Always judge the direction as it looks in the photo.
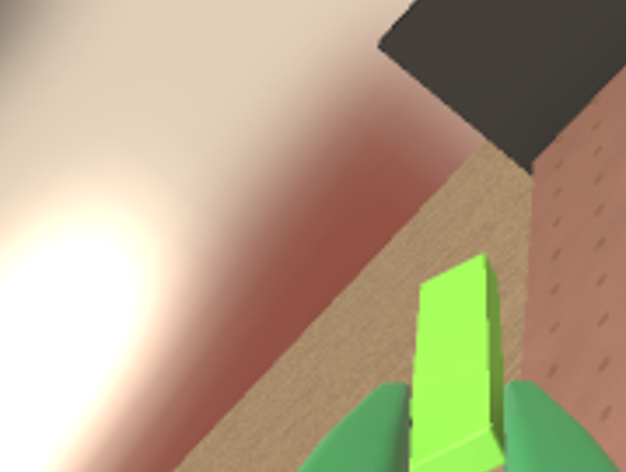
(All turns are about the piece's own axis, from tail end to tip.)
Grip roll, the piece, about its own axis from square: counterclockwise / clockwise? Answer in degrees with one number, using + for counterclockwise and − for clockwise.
27
